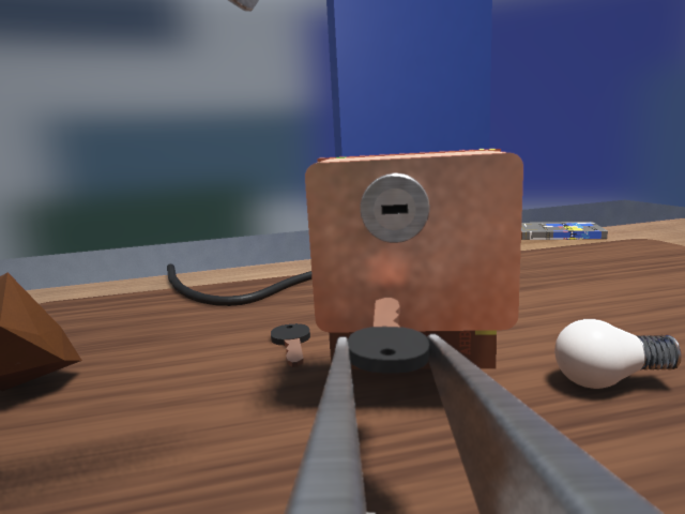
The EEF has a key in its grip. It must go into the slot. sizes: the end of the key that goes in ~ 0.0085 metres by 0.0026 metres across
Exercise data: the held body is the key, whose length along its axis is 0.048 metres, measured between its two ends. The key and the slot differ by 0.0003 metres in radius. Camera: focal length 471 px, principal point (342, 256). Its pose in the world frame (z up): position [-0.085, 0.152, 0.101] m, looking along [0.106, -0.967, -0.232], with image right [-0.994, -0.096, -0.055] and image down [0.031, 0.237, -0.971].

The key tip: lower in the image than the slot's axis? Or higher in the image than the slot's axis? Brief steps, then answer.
Tip at (388, 301), slot at (394, 209)
Gap along the axis ≈ 7.7 mm
Pushed straight in, it lands at (388, 294)
Its miss has a component of 85.2 px down in the image
Scale that way ≈ 2.76 px/mm
Offset = 85.2 / 2.76 = 30.9 mm
=> Lower

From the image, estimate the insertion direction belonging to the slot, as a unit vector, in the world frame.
[0.00, -1.00, 0.00]

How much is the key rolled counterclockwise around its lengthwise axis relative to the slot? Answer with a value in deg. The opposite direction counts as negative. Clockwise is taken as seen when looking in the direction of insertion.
-2

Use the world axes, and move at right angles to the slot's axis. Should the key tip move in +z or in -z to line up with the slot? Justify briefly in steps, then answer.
Move right ≈ 1.5 mm, along [-1.00, 0.00, -0.06]
Move down in the image ≈ -30.8 mm, along [0.06, 0.00, -1.00]
z: 1.5 × -0.06 + -30.8 × -1.0 = 30.7 mm
=> +z

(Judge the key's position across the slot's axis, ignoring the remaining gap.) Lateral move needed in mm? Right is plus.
1.5 mm

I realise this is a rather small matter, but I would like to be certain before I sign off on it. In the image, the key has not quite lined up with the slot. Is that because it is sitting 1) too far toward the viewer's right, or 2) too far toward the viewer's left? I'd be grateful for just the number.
2

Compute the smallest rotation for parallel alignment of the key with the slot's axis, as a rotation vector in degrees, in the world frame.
[0, 0, 0]

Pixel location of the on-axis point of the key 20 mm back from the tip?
(388, 323)

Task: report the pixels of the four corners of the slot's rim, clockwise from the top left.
(381, 205), (407, 204), (408, 213), (381, 214)

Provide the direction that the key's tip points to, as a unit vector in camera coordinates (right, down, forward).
[0.10, -0.24, 0.97]

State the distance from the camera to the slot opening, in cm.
16.4 cm

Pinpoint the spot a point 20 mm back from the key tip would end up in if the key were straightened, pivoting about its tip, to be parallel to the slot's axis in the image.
(388, 323)
